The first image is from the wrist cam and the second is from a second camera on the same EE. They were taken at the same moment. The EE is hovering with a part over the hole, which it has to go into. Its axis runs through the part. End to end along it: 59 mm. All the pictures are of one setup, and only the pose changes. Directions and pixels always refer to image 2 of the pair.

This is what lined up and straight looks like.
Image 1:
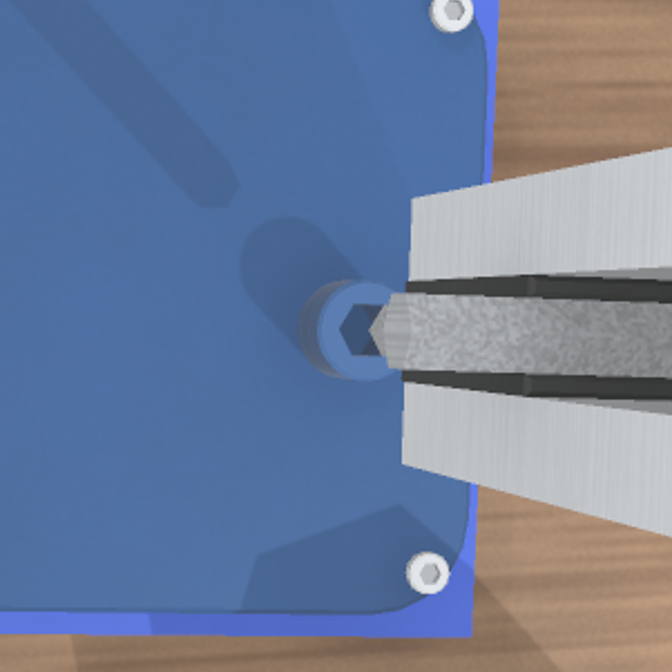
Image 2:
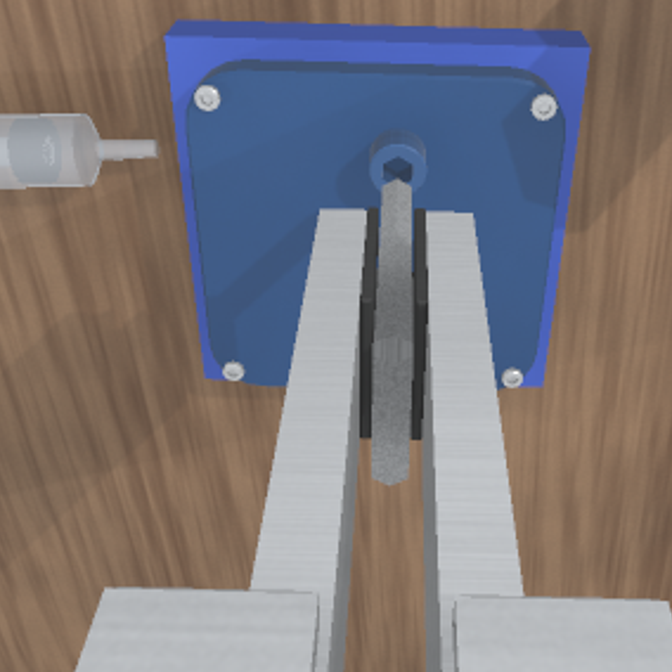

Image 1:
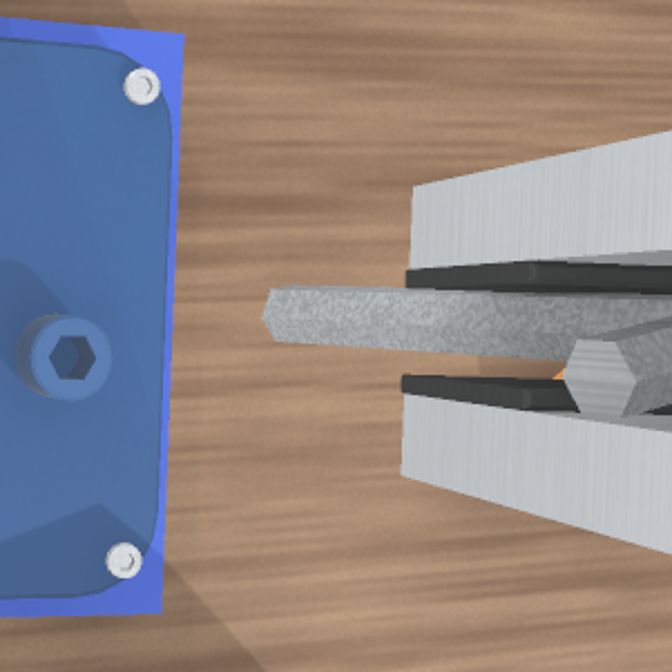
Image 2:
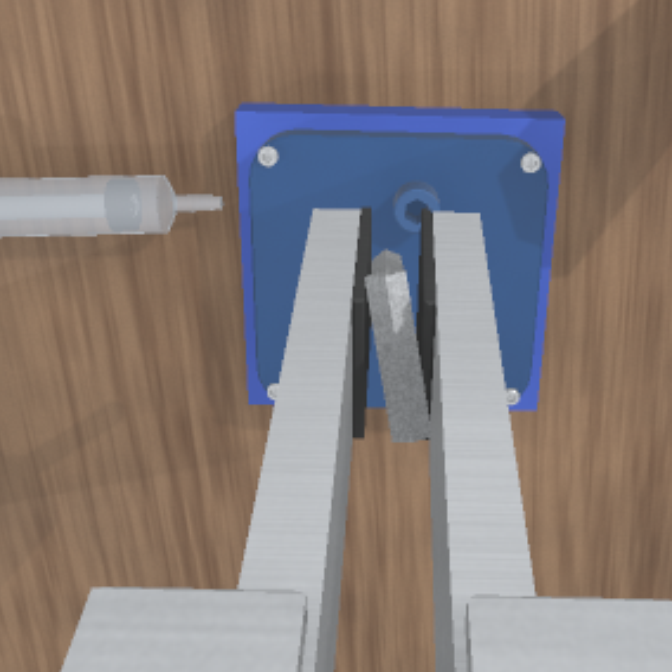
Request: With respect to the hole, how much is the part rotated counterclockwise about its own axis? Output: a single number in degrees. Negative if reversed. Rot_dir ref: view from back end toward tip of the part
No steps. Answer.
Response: 11
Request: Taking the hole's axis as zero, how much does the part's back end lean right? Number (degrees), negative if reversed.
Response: 1
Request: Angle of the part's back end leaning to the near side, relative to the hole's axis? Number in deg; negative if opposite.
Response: 16
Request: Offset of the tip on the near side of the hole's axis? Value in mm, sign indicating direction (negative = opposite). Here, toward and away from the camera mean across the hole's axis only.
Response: 6

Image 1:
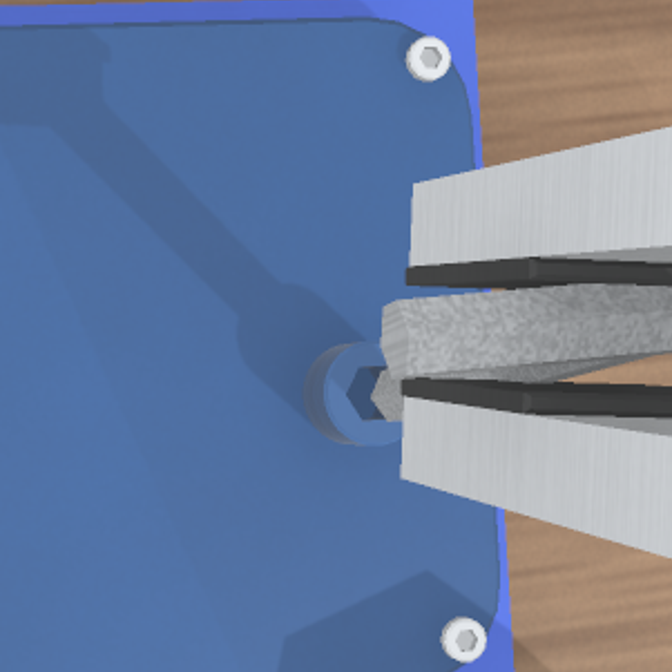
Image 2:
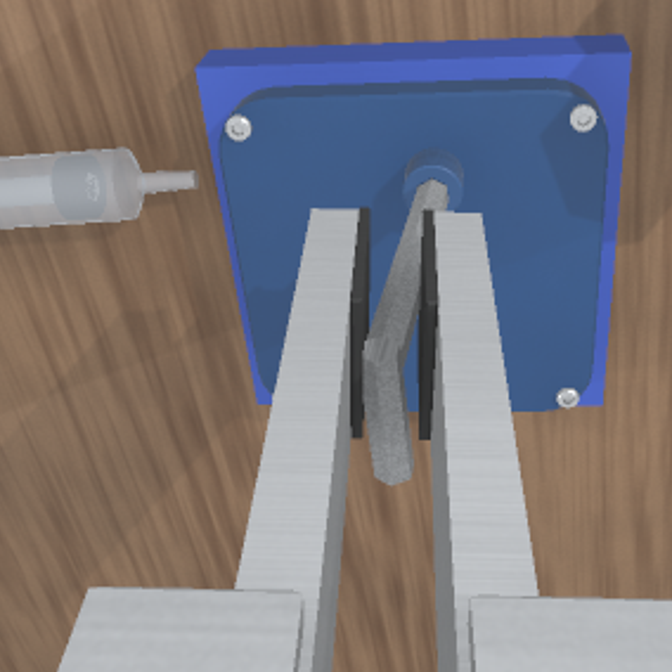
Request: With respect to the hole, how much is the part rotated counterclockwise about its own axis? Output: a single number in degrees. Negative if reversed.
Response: 2
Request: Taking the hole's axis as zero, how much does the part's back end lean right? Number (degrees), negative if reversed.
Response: -5
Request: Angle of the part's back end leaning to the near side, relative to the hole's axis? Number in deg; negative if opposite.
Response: -1
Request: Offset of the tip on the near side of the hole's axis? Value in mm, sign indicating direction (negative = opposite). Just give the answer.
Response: 1

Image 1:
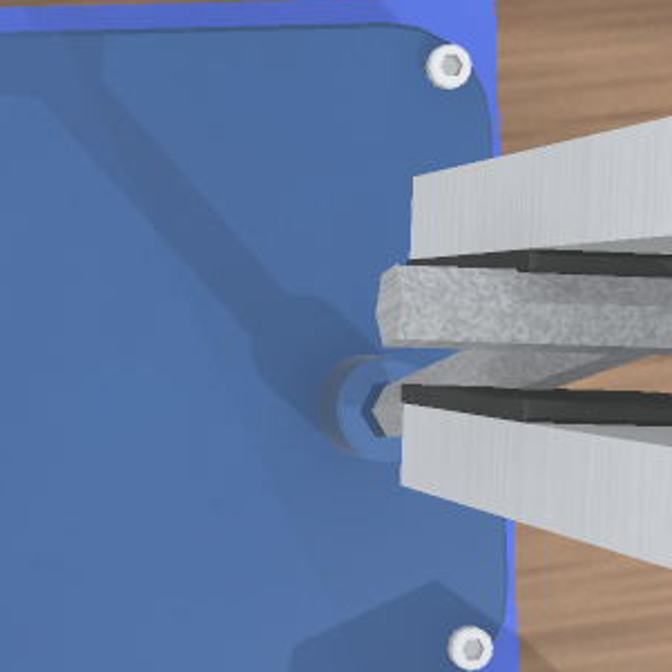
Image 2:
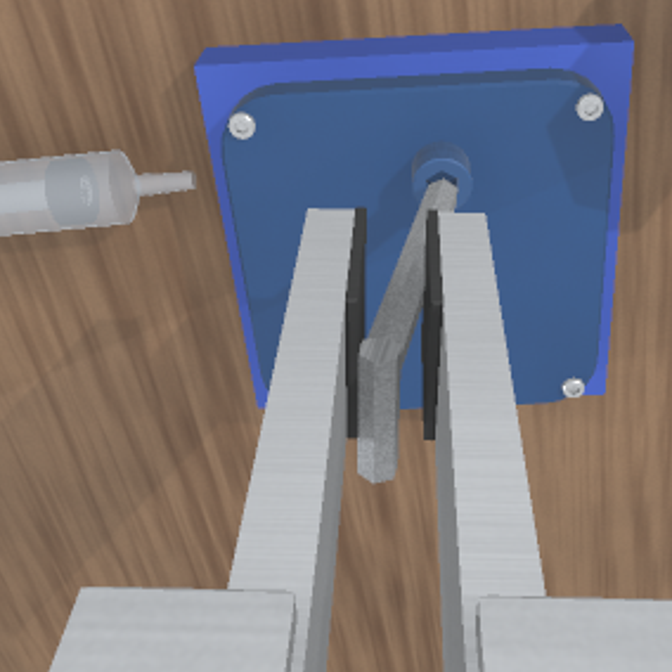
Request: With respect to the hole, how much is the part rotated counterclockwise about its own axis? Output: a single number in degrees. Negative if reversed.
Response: -5
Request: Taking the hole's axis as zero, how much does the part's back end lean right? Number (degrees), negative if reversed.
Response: -11
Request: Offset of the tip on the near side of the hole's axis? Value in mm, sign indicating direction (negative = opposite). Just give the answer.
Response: 0

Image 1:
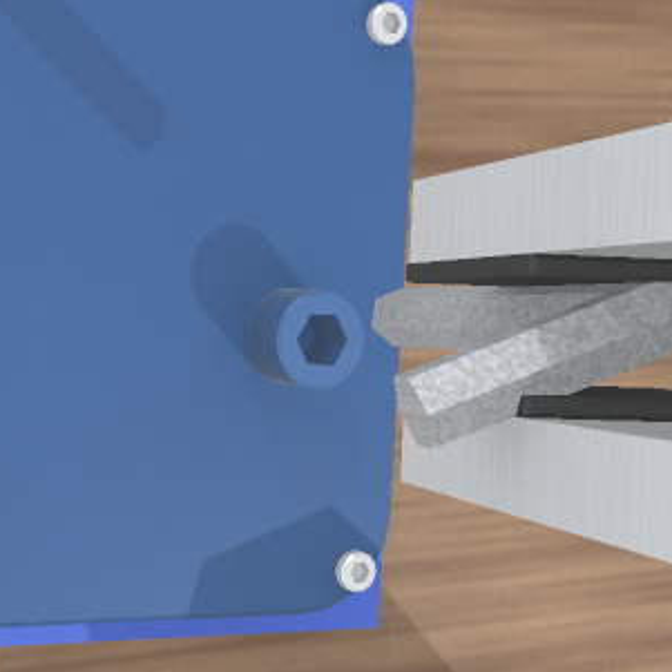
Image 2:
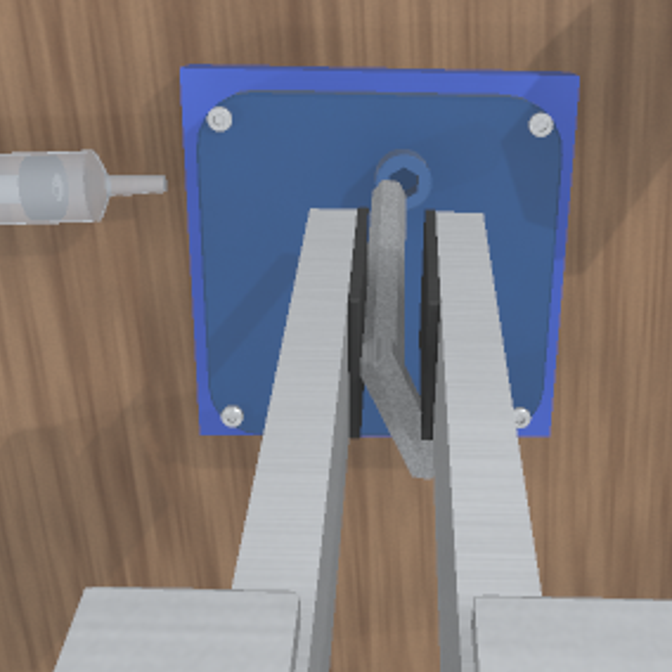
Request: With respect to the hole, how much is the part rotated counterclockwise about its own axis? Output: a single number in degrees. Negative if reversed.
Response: 23
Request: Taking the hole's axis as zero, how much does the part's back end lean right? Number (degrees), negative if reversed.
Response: -2
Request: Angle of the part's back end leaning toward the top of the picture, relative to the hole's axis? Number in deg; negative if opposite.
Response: -14
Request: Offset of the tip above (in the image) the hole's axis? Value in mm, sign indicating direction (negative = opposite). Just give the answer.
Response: 1

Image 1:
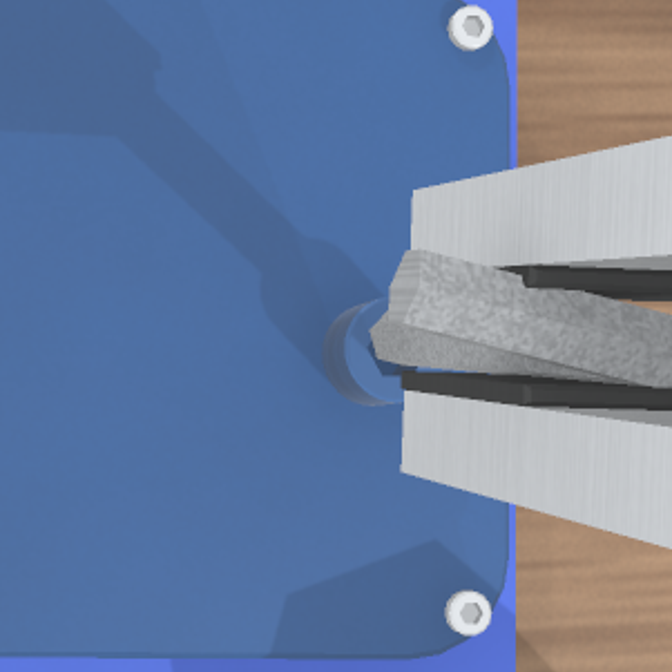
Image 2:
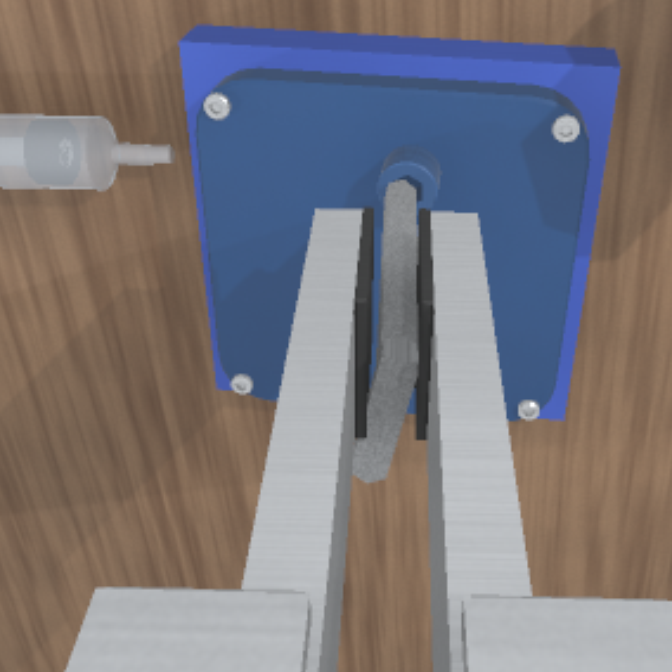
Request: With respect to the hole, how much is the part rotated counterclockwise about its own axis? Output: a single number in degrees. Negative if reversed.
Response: -12
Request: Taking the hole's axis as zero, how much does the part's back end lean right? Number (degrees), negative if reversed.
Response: 6
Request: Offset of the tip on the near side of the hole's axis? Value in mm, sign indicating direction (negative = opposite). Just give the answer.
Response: -1
